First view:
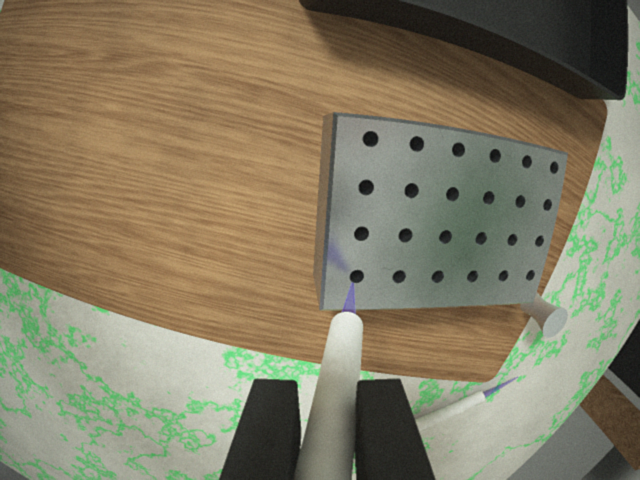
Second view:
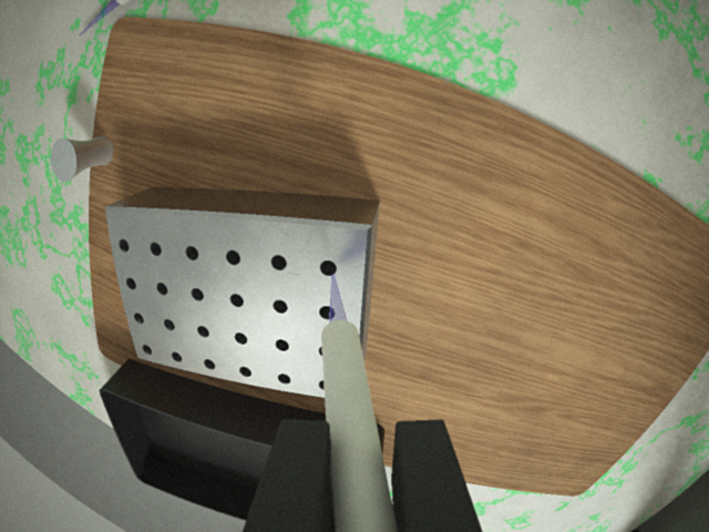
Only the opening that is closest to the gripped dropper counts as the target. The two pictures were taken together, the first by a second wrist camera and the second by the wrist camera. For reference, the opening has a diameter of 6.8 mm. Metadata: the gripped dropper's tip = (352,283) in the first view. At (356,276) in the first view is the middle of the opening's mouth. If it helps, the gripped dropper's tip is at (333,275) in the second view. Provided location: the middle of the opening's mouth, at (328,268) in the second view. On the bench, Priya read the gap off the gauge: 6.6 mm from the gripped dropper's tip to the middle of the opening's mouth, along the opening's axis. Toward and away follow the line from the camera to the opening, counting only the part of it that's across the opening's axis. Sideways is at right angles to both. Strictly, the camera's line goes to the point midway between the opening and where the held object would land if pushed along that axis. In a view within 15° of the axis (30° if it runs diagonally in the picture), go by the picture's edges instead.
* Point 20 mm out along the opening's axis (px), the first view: (366,297)
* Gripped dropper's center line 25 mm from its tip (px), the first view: (349,309)
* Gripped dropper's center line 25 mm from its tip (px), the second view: (337,312)
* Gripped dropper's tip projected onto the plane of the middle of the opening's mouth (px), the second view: (336,268)
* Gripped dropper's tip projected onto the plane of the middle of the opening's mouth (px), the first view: (350,277)
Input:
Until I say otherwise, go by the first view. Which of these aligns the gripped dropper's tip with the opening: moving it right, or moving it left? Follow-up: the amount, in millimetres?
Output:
Right, 3.0 mm
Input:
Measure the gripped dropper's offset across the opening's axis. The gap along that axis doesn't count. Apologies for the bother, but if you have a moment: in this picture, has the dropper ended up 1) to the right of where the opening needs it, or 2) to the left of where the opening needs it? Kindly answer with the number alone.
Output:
2
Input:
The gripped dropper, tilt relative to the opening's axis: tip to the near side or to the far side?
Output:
Far side
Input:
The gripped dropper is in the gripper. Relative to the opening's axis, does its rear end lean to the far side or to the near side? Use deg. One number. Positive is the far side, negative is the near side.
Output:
-9
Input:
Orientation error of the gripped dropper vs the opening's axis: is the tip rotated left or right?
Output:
Right
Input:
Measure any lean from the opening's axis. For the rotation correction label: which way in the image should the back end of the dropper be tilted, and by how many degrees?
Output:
Right, 11°
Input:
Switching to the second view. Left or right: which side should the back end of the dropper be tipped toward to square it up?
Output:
Left
